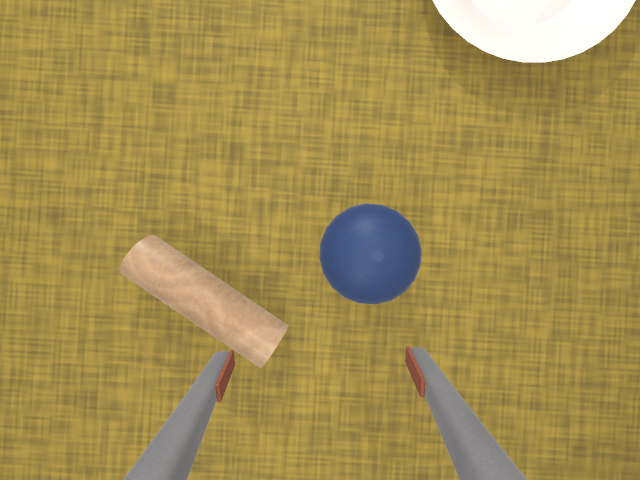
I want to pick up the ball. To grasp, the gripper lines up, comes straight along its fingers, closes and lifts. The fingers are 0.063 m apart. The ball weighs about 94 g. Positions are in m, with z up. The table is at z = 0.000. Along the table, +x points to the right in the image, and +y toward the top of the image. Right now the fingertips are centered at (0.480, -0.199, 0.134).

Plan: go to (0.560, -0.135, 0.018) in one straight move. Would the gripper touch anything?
Yes.
